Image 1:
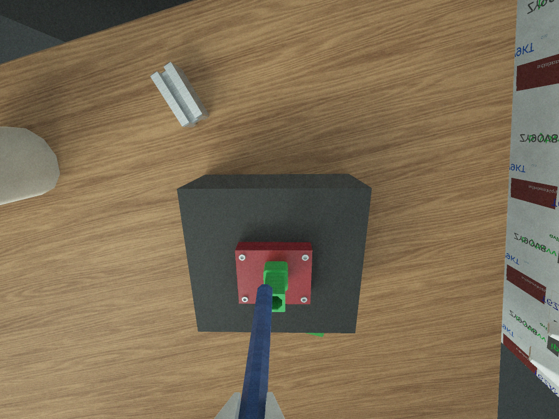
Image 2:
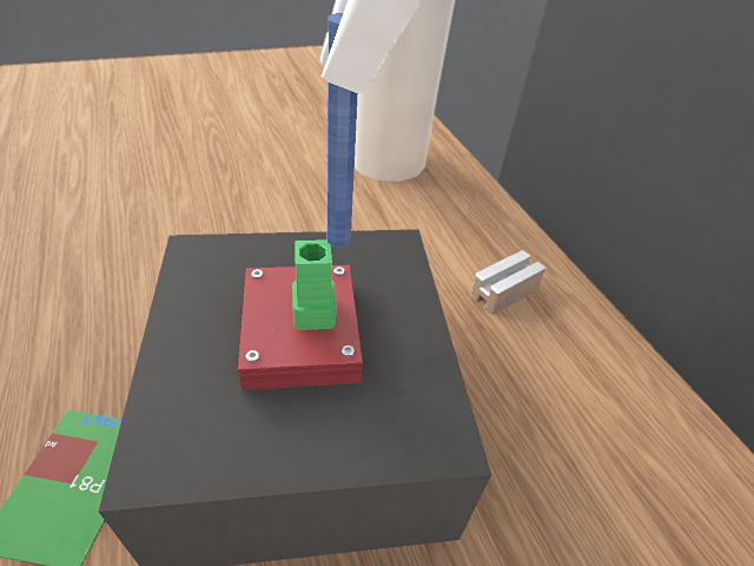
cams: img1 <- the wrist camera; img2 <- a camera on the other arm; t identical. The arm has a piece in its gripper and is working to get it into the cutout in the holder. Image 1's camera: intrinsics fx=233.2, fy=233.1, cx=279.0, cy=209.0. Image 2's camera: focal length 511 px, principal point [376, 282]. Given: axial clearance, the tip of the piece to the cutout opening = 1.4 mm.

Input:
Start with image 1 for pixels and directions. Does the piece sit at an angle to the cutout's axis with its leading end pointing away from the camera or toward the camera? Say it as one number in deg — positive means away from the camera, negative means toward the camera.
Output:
0
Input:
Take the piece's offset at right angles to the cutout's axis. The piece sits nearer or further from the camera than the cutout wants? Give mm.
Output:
Nearer, 9.8 mm.
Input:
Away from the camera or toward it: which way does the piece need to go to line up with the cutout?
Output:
away
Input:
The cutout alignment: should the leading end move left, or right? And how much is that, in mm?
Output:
right, 6.5 mm
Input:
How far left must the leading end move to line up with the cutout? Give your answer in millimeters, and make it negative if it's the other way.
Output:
-6.5
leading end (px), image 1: [265, 290]
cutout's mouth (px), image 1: [274, 303]
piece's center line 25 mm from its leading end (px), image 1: [262, 321]
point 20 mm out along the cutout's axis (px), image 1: [272, 327]
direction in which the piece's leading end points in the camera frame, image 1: [0.00, -0.31, 0.95]
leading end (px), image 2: [338, 239]
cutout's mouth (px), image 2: [313, 251]
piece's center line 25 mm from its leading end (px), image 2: [340, 187]
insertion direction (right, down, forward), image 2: [-0.07, 0.72, 0.69]
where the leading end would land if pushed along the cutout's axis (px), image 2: [338, 242]
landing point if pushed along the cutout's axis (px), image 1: [265, 289]
